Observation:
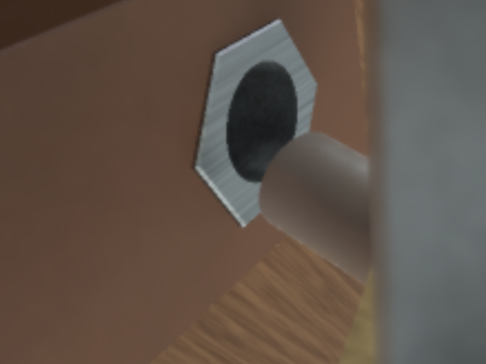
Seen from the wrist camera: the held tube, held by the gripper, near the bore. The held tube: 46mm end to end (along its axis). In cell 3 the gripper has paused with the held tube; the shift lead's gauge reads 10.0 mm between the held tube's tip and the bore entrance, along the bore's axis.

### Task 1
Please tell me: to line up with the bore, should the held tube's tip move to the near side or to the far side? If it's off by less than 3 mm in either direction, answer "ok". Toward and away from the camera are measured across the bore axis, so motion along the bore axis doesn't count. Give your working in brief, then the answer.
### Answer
Tip at (299, 178), bore at (264, 121)
Gap along the axis ≈ 10.0 mm
Pushed straight in, it lands at (239, 170)
Its miss has a component of 16.1 px to the near side
Scale that way ≈ 3.89 px/mm
Offset = 16.1 / 3.89 = 4.1 mm
=> far side

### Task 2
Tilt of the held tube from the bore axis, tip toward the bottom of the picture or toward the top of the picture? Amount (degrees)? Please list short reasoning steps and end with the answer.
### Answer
Tip at (299, 178)
10 mm back along its center line: (349, 208)
If it were straight, that would be at (362, 187)
The difference has a component of 22.2 px toward the bottom of the picture
At about 7.4 px/mm, that's 22.2 / 7.4 = 3.0 mm
Its back end leans asin(3.0 / 10) = 17° that way, so its tip points toward the top of the picture
=> 17° up

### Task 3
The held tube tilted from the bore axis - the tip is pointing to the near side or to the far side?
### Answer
far side

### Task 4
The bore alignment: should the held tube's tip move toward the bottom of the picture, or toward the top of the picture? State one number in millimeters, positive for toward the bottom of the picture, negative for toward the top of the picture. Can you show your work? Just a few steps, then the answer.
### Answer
Tip at (299, 178), bore at (264, 121)
Gap along the axis ≈ 10.0 mm
Pushed straight in, it lands at (239, 170)
Its miss has a component of 51.9 px toward the bottom of the picture
Scale that way ≈ 6.84 px/mm
Offset = 51.9 / 6.84 = 7.6 mm
=> -7.6
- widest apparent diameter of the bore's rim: 123 px
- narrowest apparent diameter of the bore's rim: 69 px
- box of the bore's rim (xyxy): [226, 60, 297, 182]
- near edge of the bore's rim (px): (227, 115)
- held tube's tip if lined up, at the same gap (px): (322, 128)
